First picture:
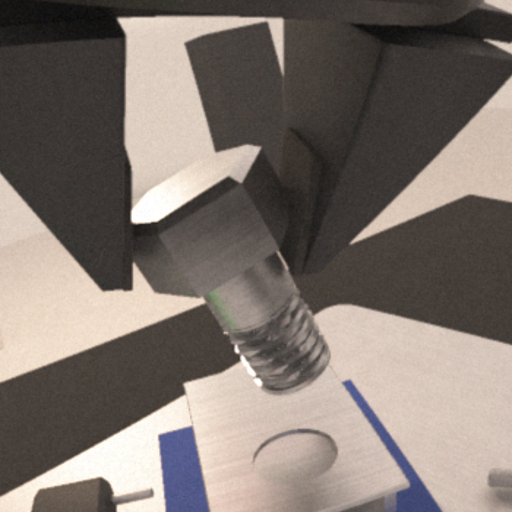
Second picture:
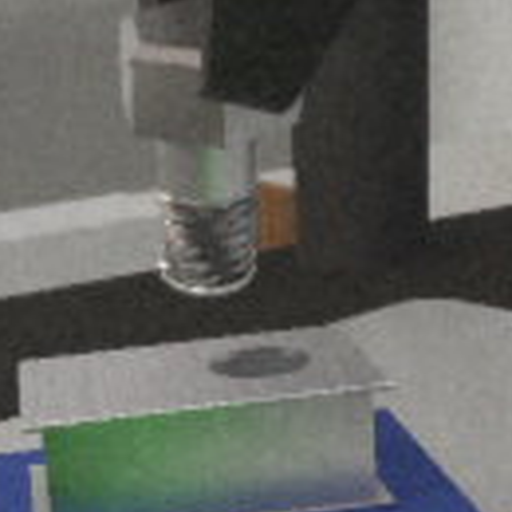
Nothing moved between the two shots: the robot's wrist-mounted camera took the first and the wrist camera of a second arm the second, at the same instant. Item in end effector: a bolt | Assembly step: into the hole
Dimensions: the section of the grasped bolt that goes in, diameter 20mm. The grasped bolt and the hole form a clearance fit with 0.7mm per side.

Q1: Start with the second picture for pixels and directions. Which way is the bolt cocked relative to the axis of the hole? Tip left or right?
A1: left

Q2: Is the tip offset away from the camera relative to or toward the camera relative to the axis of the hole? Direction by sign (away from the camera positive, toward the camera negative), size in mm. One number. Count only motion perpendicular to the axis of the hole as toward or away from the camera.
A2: 3.8

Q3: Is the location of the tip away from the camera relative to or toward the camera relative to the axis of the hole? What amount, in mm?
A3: 3.8 mm away

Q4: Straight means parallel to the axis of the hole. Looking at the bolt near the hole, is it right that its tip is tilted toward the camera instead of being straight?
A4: No

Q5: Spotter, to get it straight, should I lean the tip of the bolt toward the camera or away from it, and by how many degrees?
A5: Toward the camera, 16.5°

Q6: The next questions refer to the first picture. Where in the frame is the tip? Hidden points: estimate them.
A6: (295, 368)

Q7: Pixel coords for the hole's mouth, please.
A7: (295, 455)

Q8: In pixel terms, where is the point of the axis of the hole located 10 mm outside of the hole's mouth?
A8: (289, 422)

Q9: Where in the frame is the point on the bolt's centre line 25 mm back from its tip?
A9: (248, 288)

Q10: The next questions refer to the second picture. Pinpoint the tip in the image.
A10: (207, 272)

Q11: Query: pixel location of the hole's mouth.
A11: (258, 362)

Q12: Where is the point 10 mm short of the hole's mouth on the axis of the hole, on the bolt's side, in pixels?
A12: (255, 315)

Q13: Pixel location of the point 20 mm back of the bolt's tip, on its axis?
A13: (208, 184)

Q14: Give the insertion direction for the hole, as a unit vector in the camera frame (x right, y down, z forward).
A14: [0.11, 0.94, 0.33]

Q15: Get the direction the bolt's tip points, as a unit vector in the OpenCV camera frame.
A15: [0.07, 0.80, 0.59]

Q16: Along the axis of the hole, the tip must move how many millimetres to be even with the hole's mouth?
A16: 18.9 mm

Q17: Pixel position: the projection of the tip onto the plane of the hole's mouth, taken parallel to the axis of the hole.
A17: (213, 359)

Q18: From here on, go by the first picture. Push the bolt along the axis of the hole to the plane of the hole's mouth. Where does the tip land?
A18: (305, 430)
